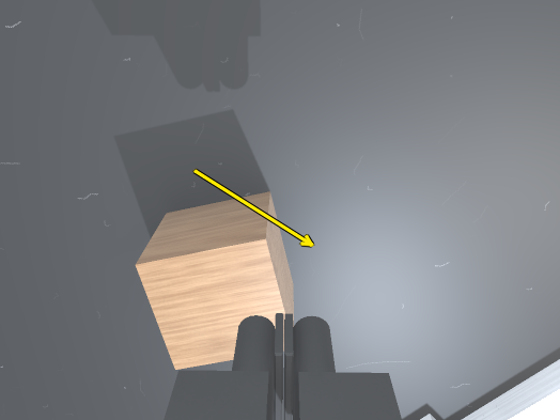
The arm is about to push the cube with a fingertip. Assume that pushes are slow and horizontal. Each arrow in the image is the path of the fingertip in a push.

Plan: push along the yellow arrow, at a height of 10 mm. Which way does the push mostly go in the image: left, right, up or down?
right

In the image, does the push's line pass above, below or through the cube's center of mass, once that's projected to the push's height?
Above it

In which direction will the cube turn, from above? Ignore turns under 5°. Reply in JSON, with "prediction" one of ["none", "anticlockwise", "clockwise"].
{"prediction": "clockwise"}
